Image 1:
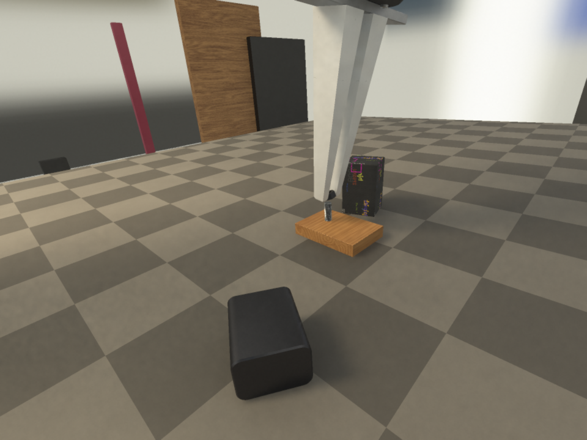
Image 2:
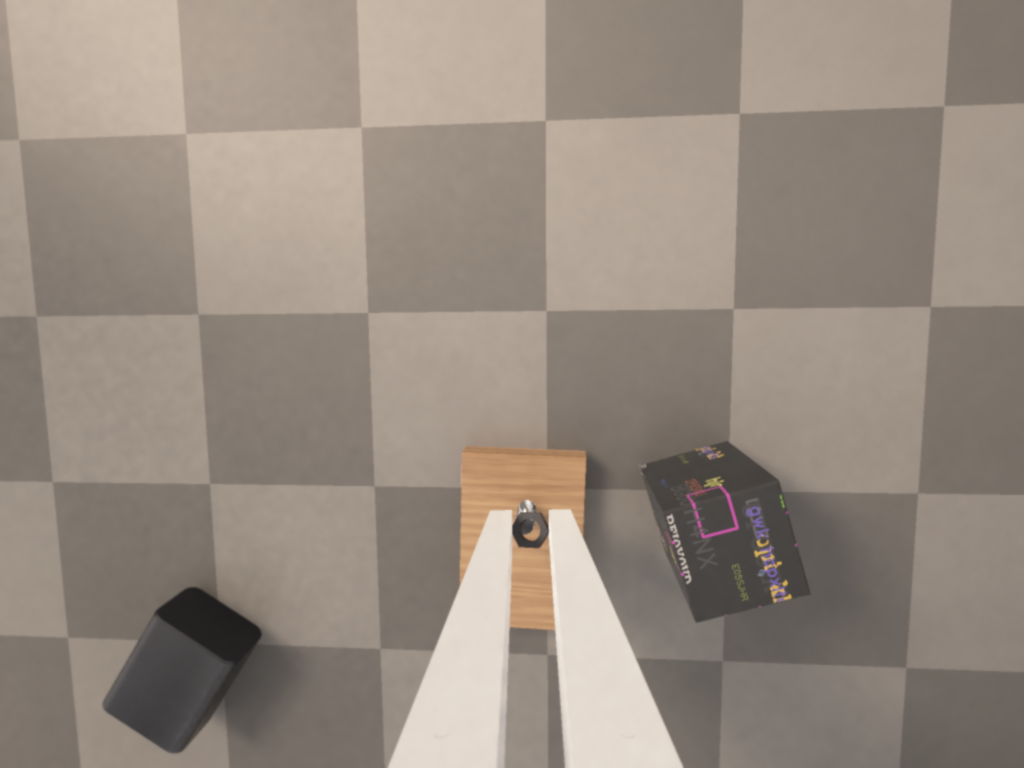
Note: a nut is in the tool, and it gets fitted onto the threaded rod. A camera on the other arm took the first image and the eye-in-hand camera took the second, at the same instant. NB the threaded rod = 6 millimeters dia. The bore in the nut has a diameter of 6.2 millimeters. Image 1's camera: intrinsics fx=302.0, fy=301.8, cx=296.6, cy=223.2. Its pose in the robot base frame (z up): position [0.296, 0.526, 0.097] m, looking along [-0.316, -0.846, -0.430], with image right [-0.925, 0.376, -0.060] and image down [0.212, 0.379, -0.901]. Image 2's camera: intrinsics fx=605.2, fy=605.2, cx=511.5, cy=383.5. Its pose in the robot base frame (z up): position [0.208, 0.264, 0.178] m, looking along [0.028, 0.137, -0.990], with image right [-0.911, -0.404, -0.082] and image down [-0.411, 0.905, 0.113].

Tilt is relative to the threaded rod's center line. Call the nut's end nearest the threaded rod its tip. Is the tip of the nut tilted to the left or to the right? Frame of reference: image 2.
The tip is tilted to the right.
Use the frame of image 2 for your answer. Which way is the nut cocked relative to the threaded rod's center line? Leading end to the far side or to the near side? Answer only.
far side
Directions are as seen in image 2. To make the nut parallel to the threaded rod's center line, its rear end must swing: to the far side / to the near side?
far side
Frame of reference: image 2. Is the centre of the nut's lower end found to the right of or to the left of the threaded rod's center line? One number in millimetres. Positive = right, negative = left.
2.5
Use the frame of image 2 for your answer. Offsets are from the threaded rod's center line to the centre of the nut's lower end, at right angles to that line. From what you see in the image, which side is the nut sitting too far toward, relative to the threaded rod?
The right
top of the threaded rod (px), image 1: (327, 202)
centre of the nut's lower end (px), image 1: (329, 198)
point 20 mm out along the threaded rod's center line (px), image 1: (327, 178)
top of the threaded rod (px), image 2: (524, 525)
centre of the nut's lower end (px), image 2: (532, 529)
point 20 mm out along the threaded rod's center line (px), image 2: (519, 552)
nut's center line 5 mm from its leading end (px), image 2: (529, 530)
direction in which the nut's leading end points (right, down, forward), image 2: [0.20, 0.17, 0.96]
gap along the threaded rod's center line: 2.9 mm
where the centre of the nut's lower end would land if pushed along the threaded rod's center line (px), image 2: (532, 525)
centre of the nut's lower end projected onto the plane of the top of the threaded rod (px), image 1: (329, 201)
